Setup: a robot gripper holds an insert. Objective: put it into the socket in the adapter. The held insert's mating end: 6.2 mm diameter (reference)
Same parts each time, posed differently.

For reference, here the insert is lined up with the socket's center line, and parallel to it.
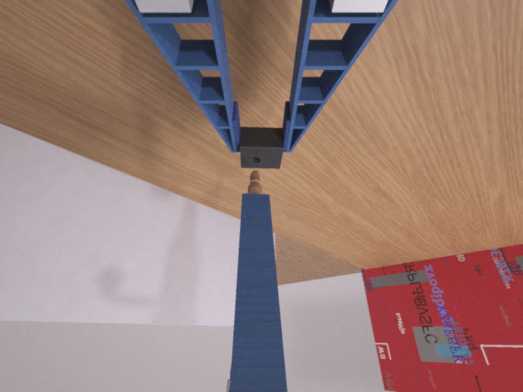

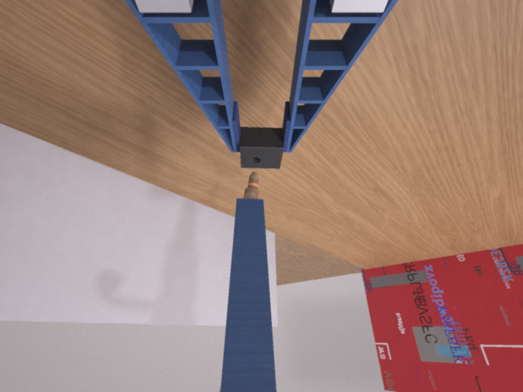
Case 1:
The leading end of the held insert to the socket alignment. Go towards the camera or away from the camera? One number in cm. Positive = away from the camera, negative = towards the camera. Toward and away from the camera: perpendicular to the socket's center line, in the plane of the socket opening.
0.33
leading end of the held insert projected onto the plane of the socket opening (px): (255, 157)
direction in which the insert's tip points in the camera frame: [0.16, -0.96, 0.21]

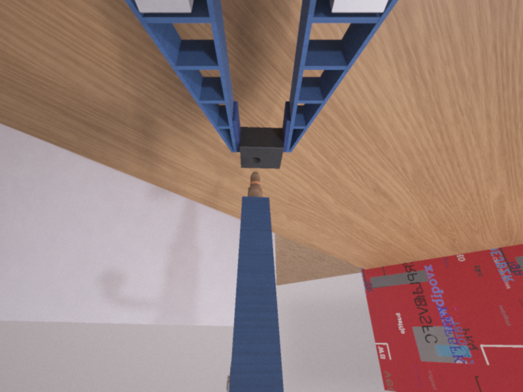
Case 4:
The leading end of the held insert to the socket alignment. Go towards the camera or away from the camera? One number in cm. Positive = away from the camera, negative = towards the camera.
0.01
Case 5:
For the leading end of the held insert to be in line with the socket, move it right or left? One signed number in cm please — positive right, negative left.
-0.01
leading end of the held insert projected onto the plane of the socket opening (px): (255, 160)
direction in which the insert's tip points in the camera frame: [0.01, -0.91, 0.41]

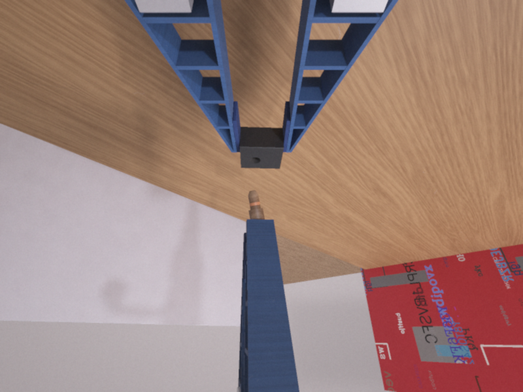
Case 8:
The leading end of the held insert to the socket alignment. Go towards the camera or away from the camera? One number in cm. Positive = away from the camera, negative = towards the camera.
0.16
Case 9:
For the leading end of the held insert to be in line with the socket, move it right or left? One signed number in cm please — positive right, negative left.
0.15
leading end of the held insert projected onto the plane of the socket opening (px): (252, 158)
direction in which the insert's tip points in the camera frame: [-0.18, -0.98, 0.07]

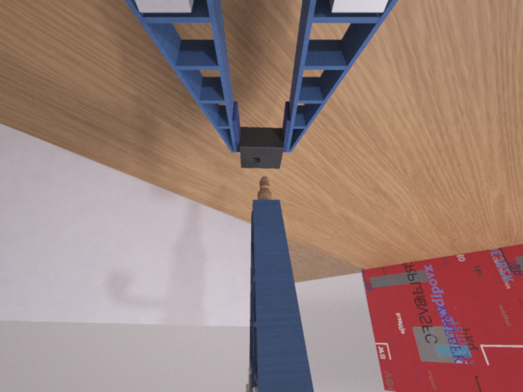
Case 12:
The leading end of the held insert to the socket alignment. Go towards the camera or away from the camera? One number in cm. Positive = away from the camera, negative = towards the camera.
-0.36
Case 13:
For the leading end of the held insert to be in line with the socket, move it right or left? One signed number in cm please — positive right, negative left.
-0.59
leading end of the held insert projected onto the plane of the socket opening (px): (264, 163)
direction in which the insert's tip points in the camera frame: [0.00, -0.88, 0.48]

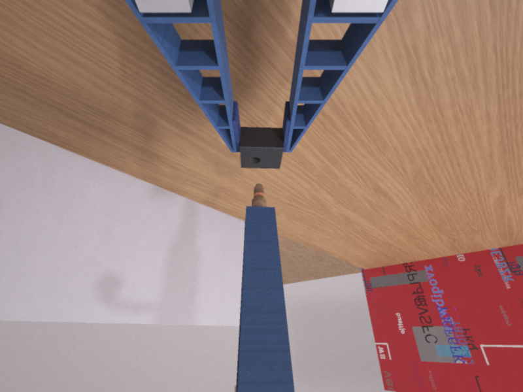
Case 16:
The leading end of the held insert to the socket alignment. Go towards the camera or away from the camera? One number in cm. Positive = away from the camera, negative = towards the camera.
-0.02
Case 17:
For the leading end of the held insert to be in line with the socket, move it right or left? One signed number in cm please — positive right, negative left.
-0.24
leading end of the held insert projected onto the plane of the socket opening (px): (259, 160)
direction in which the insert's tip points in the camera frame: [-0.01, -0.85, 0.53]

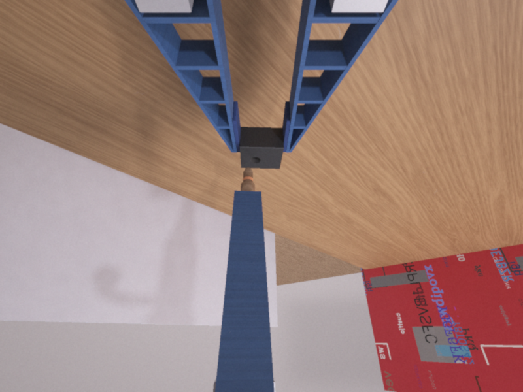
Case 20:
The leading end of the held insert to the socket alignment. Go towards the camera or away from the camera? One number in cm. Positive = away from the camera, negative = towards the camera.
0.01
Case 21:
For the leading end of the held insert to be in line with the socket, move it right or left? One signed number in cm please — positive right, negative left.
0.44
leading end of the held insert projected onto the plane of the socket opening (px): (248, 160)
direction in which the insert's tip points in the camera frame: [0.00, -0.90, 0.43]
